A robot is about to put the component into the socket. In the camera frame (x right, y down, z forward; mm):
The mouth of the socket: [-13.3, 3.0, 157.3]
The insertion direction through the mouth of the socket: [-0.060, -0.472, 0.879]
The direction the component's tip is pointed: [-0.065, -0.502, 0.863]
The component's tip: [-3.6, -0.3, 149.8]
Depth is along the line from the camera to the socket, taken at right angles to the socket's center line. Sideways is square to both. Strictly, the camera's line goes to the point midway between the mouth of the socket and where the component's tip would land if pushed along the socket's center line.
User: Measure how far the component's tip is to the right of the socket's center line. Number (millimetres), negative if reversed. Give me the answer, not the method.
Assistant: 9.3
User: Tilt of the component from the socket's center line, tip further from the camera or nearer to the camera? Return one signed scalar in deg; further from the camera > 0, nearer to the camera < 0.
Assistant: -2
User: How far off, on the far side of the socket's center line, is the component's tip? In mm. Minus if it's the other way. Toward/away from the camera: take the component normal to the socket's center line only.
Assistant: -6.5
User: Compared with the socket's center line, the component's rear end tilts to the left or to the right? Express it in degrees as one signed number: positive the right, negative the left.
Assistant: 0
